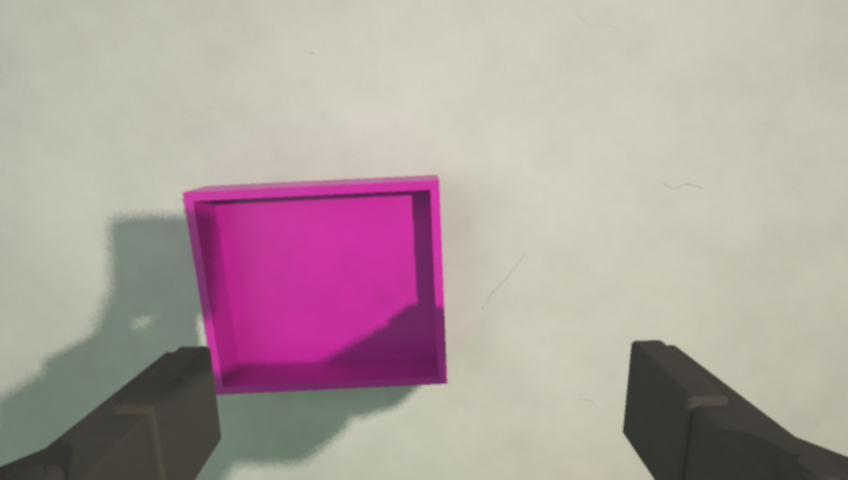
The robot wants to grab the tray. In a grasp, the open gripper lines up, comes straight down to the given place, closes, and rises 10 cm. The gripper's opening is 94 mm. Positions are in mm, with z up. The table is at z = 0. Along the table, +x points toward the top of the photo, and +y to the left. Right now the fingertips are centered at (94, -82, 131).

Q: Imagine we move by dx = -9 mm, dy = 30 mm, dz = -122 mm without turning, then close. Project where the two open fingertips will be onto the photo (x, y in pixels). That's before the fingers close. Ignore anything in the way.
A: (260, 272) and (454, 270)

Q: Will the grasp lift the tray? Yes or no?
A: Yes
